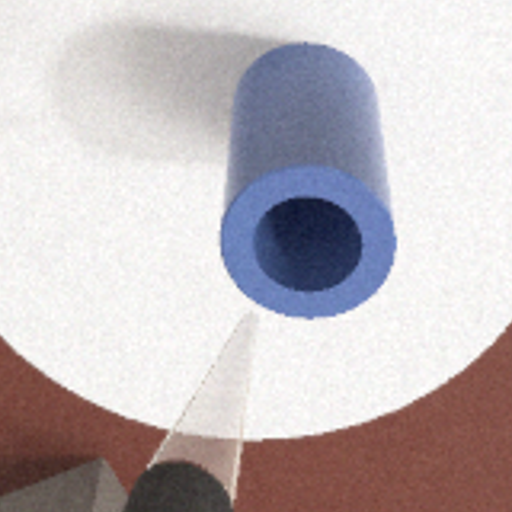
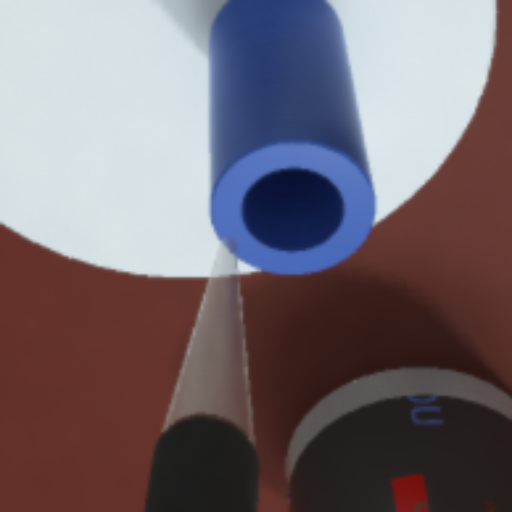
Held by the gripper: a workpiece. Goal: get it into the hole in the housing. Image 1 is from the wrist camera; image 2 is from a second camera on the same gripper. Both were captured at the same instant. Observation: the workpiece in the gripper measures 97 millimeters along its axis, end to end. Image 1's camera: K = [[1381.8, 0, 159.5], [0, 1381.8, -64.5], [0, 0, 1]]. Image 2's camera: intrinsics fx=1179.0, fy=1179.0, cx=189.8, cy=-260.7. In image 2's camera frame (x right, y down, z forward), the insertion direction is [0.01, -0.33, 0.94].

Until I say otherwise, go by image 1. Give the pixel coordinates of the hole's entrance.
x=307, y=244
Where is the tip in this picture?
x=251, y=317
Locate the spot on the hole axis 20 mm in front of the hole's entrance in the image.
x=308, y=328
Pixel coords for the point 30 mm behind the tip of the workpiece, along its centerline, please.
x=201, y=455
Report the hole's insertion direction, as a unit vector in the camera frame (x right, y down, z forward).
[0.09, -0.32, 0.94]
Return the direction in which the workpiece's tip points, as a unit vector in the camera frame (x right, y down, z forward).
[0.25, -0.28, 0.93]
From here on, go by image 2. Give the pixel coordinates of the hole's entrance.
x=292, y=210
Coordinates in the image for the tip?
x=228, y=244
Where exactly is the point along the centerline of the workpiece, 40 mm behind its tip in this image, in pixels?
x=205, y=469
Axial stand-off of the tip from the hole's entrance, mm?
9 mm
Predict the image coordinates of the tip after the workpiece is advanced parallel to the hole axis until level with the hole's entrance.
x=227, y=201
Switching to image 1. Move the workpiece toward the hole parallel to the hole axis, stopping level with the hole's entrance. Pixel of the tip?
x=253, y=282
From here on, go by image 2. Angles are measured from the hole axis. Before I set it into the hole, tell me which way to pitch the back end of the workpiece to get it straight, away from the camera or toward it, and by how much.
Away from the camera by 9°
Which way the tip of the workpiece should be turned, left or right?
It should be turned to the left.
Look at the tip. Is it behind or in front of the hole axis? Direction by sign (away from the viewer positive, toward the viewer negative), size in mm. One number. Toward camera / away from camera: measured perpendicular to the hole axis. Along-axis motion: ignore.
-2
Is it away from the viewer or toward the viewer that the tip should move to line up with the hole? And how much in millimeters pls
Away, 2 mm
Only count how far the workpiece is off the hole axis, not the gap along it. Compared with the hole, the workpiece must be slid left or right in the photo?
Right
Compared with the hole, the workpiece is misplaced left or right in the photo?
Left
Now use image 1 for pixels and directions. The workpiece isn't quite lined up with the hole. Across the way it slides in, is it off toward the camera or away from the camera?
away
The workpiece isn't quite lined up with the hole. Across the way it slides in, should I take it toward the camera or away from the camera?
toward
